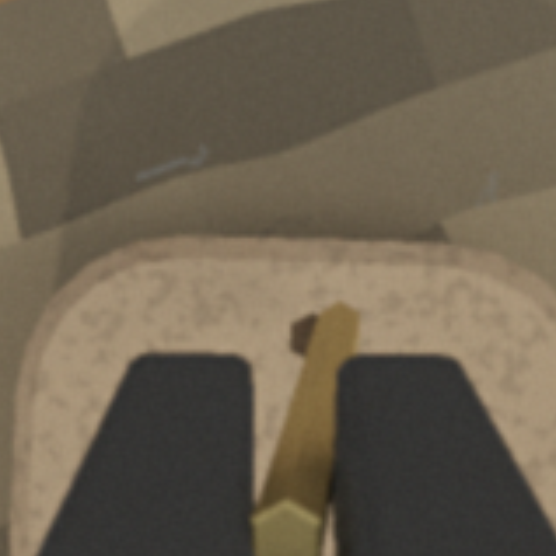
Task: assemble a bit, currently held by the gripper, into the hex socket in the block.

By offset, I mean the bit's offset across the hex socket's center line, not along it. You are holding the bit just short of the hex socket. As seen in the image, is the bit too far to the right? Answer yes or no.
Yes
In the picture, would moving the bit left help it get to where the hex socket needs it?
Yes
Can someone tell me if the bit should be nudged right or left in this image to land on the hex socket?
It should be nudged left.
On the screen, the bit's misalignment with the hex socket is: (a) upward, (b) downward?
(a) upward
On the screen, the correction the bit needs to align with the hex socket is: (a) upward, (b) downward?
(b) downward
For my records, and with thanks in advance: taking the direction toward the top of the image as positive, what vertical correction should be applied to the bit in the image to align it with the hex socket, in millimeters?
-1 mm
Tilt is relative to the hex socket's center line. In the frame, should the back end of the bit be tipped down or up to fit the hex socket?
up
